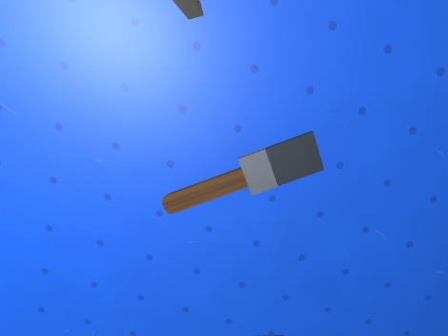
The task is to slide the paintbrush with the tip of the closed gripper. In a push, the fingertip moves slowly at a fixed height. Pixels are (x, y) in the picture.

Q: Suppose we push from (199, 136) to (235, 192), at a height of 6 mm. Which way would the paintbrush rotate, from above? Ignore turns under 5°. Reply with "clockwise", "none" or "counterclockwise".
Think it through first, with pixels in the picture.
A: In the picture, it goes mostly down.
The center of mass is at (249, 175).
The push's line passes left of the center of mass.
Pushing down, left of the center of mass, turns it counterclockwise.
Answer: counterclockwise
